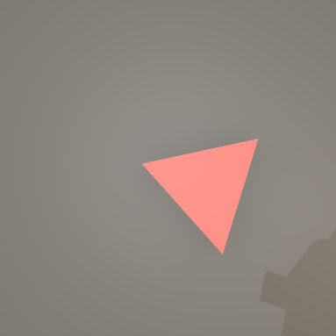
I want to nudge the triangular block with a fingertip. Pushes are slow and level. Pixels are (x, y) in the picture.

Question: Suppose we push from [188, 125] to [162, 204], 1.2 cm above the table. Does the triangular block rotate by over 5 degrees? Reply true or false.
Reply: true
